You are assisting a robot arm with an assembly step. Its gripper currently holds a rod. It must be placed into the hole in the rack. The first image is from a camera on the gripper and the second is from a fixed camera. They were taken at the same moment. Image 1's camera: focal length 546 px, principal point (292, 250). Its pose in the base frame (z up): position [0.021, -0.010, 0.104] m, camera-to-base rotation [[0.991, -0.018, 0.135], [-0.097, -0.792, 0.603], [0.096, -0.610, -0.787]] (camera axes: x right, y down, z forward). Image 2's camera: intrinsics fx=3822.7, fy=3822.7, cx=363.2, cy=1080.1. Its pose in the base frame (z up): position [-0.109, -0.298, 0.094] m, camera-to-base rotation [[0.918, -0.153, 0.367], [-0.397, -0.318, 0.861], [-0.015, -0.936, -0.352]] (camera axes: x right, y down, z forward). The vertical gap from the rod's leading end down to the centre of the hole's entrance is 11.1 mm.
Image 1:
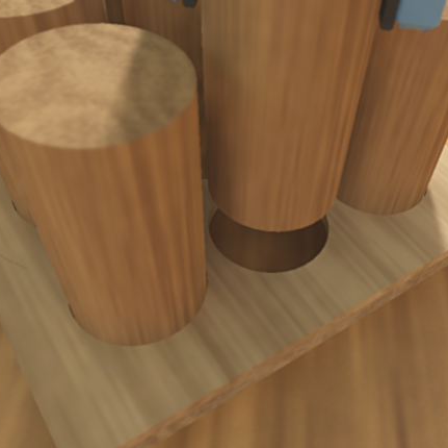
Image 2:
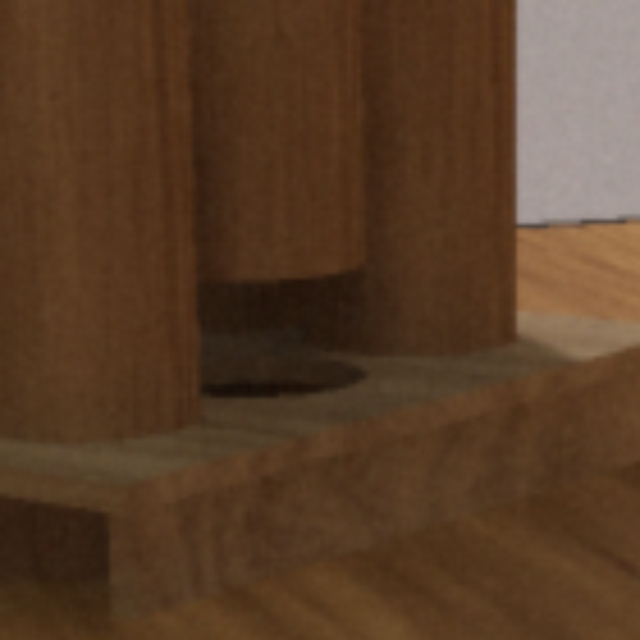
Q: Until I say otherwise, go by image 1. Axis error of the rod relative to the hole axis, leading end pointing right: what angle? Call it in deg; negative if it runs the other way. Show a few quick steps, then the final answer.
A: Leading end at (273, 181)
30 mm back along its center line: (288, 15)
If it were straight, that would be at (289, 15)
The difference has a component of 0.5 px left
At about 7.79 px/mm, that's 0.5 / 7.79 = 0.1 mm
Its back end leans asin(0.1 / 30) = 0° that way
So: 0
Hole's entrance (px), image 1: (269, 223)
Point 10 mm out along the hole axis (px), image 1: (272, 186)
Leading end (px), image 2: (252, 263)
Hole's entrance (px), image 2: (254, 376)
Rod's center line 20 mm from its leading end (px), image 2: (246, 54)
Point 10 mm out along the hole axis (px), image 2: (252, 274)
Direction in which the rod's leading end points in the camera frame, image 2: [0.02, 0.94, 0.35]
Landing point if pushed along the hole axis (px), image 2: (254, 376)
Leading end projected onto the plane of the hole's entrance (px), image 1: (269, 223)
